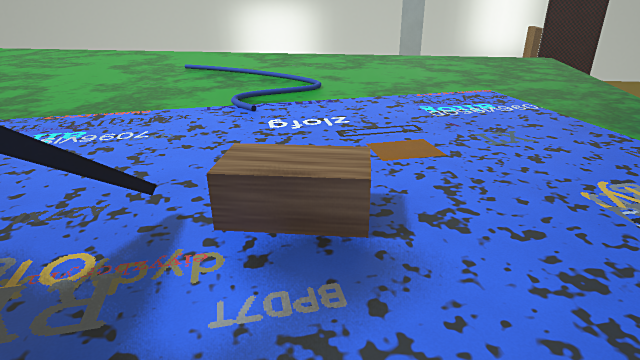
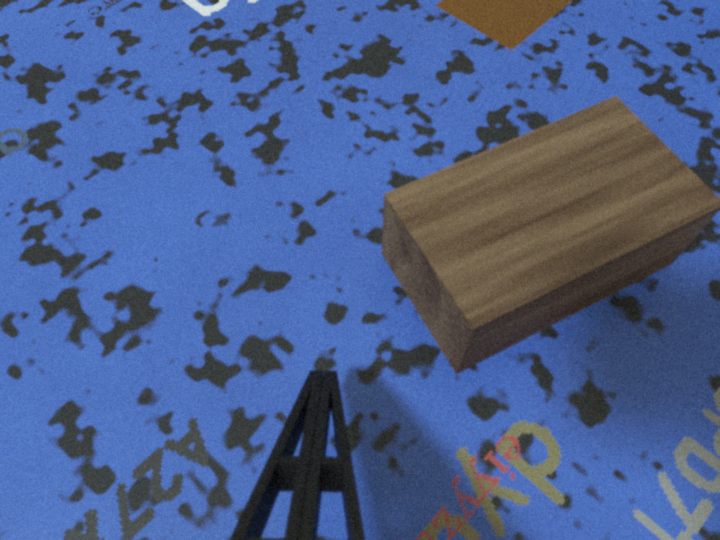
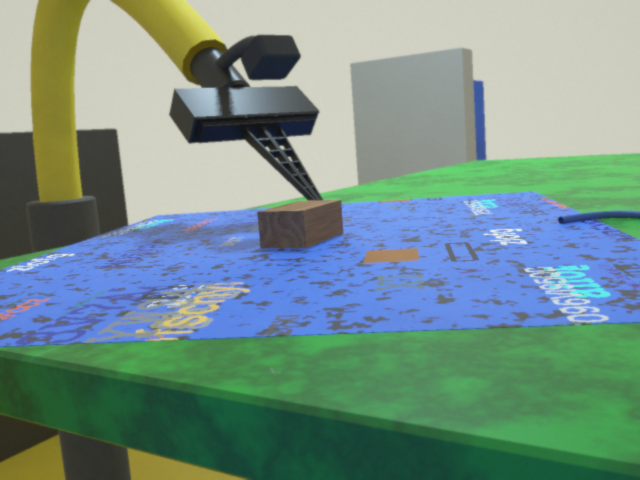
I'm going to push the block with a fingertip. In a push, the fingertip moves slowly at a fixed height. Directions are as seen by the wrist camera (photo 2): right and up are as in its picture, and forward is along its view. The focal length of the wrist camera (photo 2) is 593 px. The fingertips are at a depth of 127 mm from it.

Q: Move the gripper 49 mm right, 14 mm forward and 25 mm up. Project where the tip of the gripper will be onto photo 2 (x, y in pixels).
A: [532, 262]

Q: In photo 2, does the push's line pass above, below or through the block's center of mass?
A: Below it

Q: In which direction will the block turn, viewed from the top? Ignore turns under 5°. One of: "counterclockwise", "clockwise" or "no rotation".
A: counterclockwise
